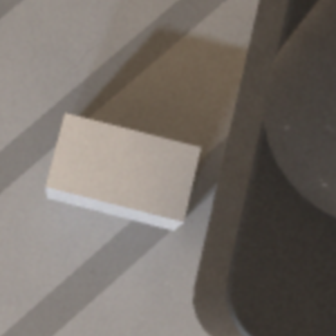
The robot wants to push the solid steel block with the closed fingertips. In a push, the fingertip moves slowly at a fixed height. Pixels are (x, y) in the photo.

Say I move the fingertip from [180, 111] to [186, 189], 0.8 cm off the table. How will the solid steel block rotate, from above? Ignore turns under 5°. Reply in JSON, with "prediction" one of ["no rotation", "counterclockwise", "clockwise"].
{"prediction": "clockwise"}

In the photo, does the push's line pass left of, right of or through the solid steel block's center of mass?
Right of it

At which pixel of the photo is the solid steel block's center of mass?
[121, 173]
